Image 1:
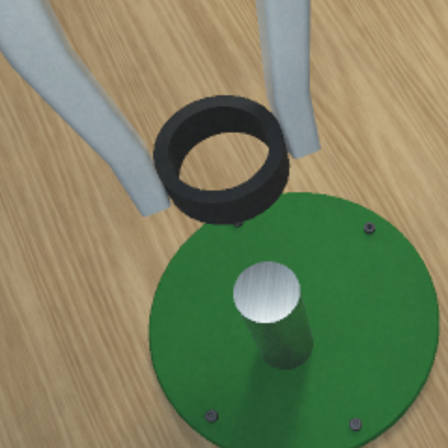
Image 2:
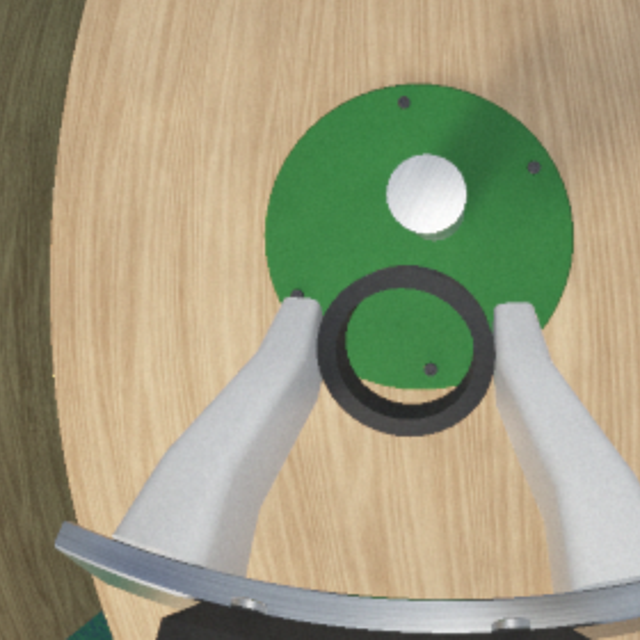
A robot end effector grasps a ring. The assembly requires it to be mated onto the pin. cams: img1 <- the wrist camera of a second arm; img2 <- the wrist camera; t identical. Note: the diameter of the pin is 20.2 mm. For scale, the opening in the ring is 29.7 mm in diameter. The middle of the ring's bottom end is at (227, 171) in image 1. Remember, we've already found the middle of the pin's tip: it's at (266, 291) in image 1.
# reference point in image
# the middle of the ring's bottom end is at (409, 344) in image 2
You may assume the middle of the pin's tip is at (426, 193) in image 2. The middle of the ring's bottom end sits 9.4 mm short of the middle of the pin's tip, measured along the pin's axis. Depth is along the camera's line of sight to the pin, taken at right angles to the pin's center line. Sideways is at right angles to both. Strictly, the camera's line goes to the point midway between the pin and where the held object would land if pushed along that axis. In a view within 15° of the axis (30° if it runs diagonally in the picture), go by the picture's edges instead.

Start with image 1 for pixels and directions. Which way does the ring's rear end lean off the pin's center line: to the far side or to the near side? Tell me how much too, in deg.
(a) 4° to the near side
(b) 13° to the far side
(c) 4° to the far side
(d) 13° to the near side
c

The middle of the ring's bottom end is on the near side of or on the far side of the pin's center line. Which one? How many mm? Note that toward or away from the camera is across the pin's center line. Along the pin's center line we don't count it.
far side, 37.4 mm

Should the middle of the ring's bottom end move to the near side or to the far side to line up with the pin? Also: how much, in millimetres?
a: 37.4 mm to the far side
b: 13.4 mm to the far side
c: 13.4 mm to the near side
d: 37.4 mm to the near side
d
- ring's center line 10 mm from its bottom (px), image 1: (219, 150)
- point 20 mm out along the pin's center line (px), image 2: (420, 180)
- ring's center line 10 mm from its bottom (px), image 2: (405, 354)
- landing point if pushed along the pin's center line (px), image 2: (412, 339)
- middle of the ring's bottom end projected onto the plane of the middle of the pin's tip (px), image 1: (234, 189)
